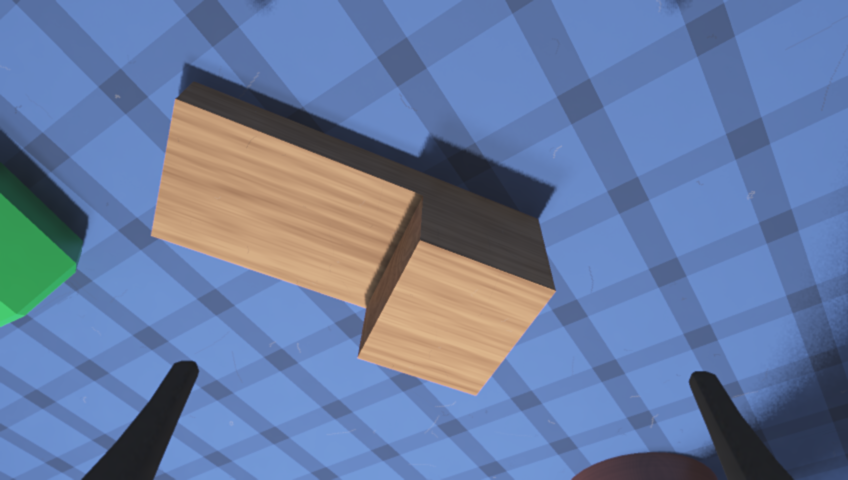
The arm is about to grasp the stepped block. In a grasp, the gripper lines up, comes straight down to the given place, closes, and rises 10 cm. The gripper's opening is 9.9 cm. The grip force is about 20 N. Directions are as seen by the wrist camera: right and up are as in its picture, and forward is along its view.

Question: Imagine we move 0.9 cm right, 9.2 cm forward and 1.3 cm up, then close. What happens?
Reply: It's held firmly, and lifts cleanly.

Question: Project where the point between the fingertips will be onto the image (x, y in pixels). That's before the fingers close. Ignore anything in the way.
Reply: (457, 278)

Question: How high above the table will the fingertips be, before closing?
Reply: 2.4 cm

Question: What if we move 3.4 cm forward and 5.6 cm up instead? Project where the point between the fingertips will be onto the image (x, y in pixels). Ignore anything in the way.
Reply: (436, 128)

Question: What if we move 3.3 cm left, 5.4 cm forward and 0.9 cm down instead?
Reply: (324, 360)

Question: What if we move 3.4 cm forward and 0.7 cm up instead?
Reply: (436, 313)

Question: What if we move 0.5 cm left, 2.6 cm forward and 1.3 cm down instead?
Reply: (416, 397)

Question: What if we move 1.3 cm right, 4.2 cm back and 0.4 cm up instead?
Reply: (555, 422)
